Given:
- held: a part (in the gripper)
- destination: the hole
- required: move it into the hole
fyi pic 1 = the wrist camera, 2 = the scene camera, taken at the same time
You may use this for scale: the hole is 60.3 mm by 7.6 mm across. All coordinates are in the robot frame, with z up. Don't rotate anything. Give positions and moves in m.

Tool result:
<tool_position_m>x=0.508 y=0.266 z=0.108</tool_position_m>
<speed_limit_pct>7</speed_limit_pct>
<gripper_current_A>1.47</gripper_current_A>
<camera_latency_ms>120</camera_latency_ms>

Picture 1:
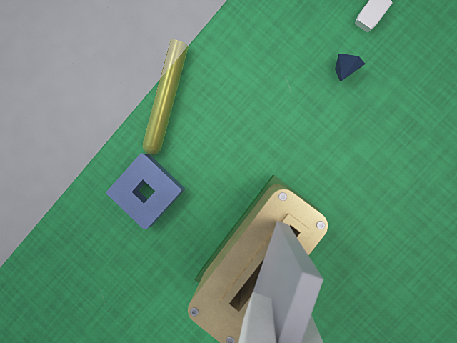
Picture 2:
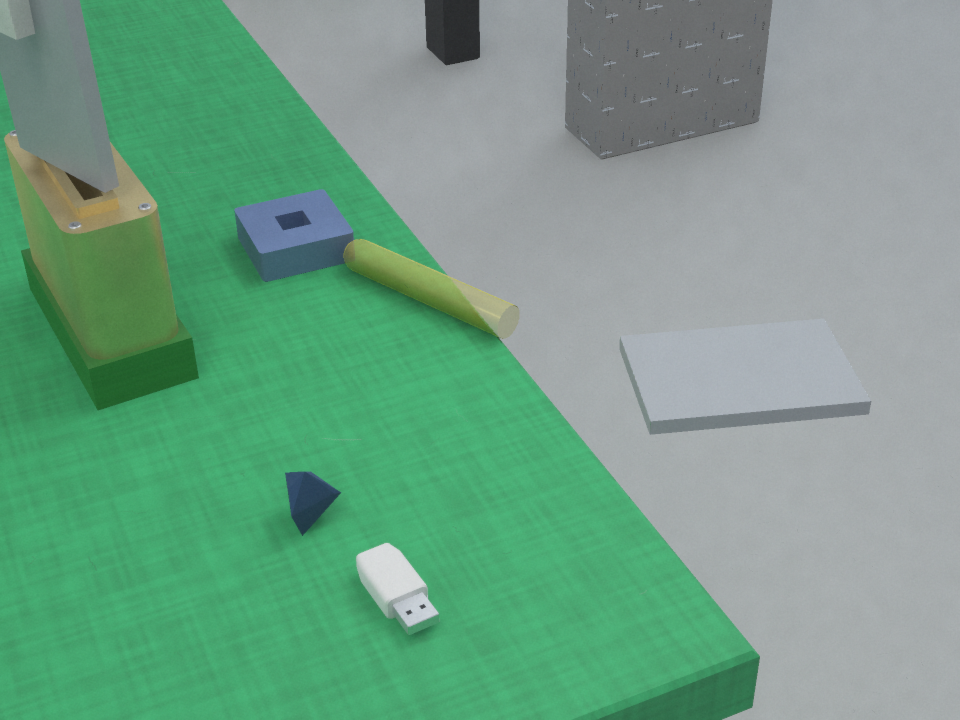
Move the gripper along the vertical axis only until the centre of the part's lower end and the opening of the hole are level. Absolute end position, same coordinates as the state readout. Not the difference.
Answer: x=0.508 y=0.266 z=0.108
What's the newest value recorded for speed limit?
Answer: 7%
